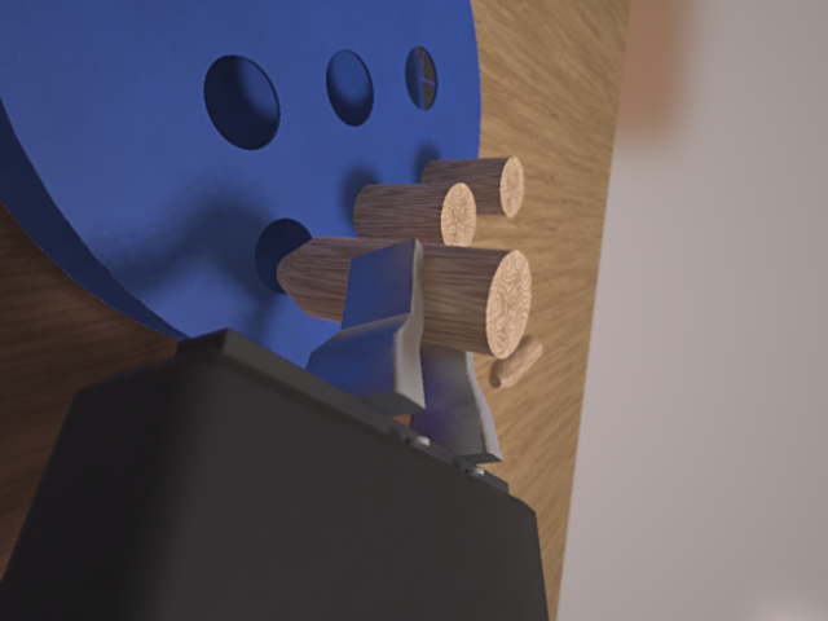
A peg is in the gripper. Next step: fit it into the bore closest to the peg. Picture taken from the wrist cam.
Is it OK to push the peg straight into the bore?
Not yet. Shift the peg 6 mm toward the top of the picture and 3 mm away from the viewer. Then guide it straight in.

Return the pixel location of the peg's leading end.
(291, 272)

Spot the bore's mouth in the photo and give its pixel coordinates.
(287, 256)

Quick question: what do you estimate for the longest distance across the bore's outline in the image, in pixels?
76 px

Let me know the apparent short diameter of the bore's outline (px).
60 px

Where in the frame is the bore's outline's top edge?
(291, 218)

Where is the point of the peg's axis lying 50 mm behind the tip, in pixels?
(402, 289)

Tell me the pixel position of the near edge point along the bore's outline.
(255, 251)

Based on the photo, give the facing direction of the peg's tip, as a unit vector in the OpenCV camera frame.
[-0.82, -0.14, 0.56]

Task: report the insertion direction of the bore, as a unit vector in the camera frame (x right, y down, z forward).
[-0.82, -0.14, 0.56]

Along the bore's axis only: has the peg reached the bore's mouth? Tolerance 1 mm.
no

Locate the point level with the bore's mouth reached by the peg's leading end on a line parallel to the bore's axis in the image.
(279, 271)

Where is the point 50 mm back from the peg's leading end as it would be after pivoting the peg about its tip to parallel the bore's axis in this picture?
(402, 289)

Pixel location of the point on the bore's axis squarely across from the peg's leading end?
(298, 258)
